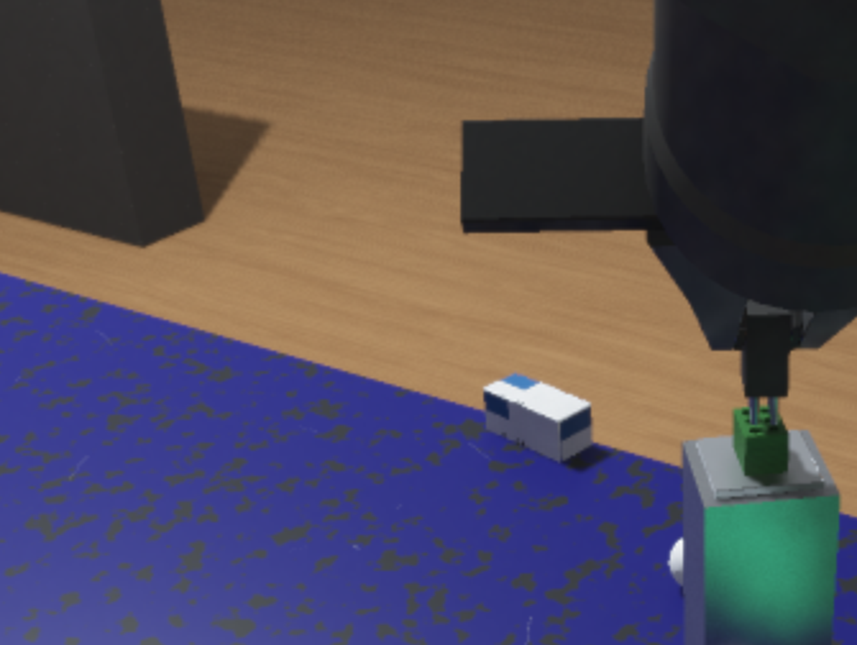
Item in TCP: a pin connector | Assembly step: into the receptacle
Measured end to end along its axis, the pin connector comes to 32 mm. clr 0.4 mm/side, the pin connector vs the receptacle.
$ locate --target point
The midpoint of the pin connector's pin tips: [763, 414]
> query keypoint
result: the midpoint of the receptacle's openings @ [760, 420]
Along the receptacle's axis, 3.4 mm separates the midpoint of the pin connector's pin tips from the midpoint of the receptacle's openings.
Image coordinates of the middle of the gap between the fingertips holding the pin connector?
[764, 339]

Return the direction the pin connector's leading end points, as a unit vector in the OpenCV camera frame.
[0.03, 0.84, 0.54]

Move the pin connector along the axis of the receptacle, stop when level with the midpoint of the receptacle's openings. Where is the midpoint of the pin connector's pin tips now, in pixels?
[762, 425]

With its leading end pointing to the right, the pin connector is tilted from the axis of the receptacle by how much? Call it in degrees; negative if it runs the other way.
0

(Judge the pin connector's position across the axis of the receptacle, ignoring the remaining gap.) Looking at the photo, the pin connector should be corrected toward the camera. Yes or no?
No

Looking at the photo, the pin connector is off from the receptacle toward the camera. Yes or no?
Yes

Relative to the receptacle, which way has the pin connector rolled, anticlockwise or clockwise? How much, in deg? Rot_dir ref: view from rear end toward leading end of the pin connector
7 deg clockwise

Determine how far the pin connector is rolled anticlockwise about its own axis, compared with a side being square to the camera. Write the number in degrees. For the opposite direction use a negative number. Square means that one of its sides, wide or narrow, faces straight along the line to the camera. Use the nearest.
6
